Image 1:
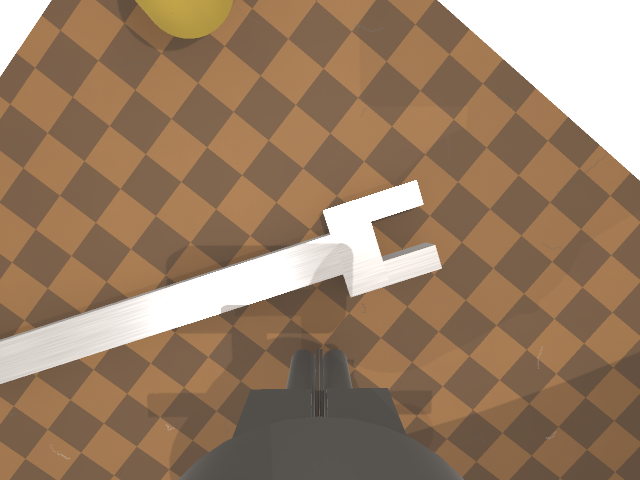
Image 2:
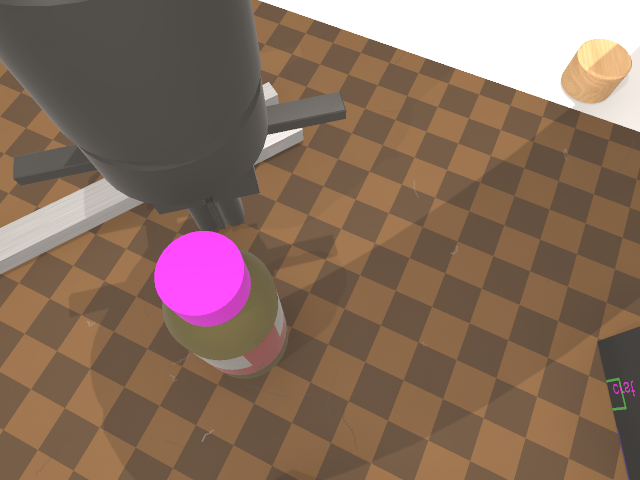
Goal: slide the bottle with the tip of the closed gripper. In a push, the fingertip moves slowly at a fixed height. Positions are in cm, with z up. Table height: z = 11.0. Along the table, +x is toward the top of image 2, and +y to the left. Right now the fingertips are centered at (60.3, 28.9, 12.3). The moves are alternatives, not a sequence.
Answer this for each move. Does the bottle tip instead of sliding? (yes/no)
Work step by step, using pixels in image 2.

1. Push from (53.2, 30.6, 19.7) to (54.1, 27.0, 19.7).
Center of mass: (231, 315)
Path: (107, 307) to (217, 282)
The push is 8.7 cm up, and the edge of the base is 2.1 cm past the center of mass.
Tipping takes table friction over about 0.2, and most tables have more.
Answer: yes

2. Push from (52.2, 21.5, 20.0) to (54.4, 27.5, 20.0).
Center of mass: (231, 315)
Path: (384, 337) to (202, 271)
The push is 9.0 cm up, and the edge of the base is 2.1 cm past the center of mass.
Tipping takes table friction over about 0.2, and most tables have more.
Answer: yes
